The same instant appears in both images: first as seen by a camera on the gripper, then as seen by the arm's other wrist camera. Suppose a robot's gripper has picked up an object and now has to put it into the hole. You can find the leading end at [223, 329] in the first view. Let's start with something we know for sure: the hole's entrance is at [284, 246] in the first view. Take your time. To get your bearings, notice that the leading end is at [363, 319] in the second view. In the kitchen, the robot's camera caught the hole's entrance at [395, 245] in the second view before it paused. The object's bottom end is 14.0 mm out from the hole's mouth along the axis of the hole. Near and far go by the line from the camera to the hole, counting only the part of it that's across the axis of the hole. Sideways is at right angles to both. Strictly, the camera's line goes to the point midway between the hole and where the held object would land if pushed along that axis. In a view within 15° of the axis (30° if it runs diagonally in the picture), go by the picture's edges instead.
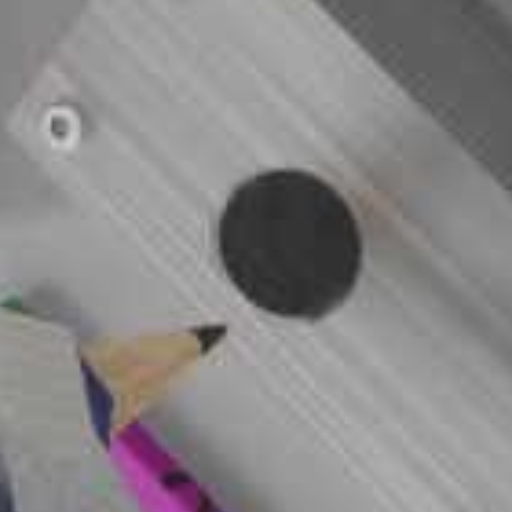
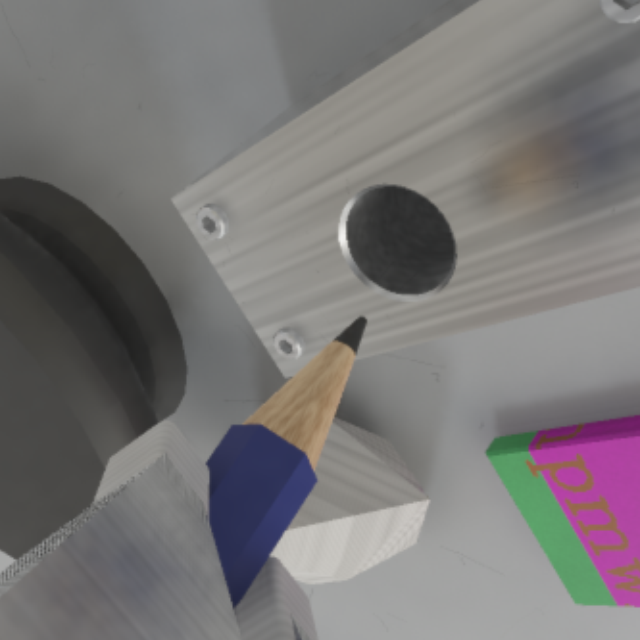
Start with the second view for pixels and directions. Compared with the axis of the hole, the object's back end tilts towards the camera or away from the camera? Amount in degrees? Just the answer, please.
Away, 13°
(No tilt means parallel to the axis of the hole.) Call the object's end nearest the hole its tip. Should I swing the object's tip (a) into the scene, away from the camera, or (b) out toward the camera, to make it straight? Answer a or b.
a
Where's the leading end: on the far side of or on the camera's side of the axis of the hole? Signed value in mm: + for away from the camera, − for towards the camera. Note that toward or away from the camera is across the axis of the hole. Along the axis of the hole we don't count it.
-2
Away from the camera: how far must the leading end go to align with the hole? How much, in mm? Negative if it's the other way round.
2
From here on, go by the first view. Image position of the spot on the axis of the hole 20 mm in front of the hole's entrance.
[182, 309]
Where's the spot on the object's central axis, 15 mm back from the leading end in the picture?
[101, 387]
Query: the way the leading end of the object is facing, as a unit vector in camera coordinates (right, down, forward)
[0.77, -0.36, 0.52]
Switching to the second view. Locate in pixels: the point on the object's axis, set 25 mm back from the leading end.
[240, 503]
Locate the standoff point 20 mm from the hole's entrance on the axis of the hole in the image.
[305, 339]
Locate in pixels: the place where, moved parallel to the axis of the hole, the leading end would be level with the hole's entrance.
[423, 253]
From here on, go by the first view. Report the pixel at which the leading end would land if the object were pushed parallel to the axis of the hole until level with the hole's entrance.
[291, 284]
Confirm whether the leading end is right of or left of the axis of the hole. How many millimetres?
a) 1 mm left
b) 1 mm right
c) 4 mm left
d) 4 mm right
b
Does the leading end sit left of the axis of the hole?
No
